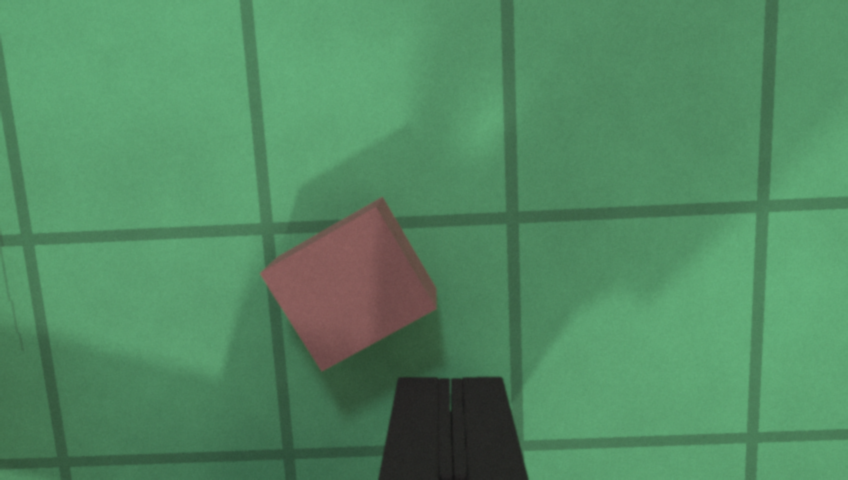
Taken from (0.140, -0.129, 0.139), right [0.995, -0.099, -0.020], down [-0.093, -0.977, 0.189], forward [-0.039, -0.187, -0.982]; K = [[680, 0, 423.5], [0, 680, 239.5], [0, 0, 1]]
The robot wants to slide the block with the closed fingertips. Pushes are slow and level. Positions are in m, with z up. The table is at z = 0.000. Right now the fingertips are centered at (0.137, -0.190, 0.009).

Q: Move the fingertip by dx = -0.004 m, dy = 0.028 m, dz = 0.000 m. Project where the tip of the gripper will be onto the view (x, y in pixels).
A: (417, 285)

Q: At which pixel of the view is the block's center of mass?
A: (353, 281)

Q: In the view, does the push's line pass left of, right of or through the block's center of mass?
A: Right of it

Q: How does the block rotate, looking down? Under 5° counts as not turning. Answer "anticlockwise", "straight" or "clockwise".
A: anticlockwise

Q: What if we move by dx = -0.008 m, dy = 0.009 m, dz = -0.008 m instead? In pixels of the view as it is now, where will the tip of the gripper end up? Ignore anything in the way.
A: (407, 363)
